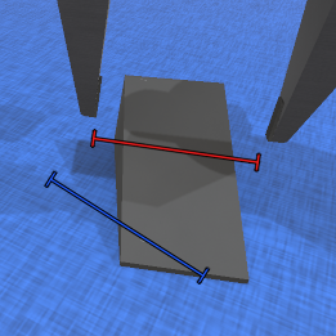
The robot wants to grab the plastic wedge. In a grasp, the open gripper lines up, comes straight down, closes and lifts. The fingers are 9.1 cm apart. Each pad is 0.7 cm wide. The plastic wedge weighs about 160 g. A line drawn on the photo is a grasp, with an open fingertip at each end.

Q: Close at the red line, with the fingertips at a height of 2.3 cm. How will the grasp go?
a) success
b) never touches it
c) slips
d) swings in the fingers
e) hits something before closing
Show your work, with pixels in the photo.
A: Open fingertips: (93, 138) and (257, 162)
Way in: clear.
The fingers overlap it by 1.3 cm from their tips.
Width at the pads: 5.9 cm
Once gripped, the pads press on it about 5° from head-on.
Weight: about 160 g
Center of mass: (170, 158), 0.1 cm horizontally from the middle of where it's gripped
The pads can hold that.
Answer: a
